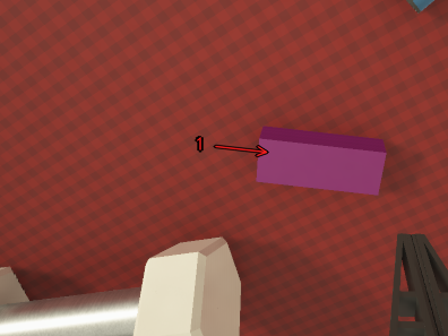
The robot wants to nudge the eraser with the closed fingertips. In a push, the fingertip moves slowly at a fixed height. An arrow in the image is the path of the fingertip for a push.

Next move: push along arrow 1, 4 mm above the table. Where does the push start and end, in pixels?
From (215, 146) to (266, 152)

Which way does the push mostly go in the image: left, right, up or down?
right

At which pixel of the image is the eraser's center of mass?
(320, 160)

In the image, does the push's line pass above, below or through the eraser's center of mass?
Through it

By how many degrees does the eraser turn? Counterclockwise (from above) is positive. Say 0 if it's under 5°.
0
